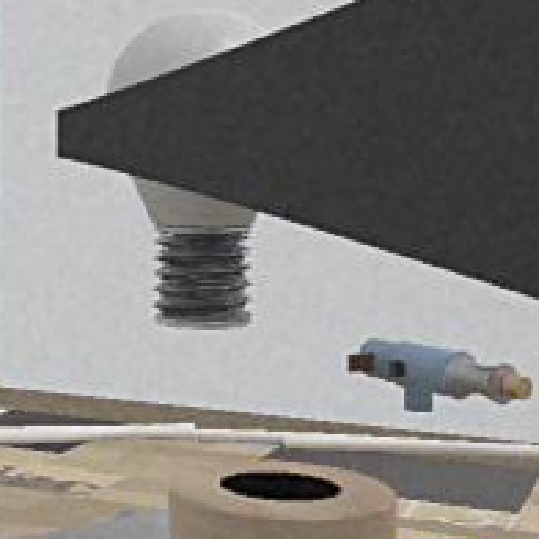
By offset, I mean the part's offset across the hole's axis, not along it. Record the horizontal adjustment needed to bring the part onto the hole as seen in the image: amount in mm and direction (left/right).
10 mm right
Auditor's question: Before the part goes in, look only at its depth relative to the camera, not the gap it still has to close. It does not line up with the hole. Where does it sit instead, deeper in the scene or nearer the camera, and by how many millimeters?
Deeper in the scene, 13 mm
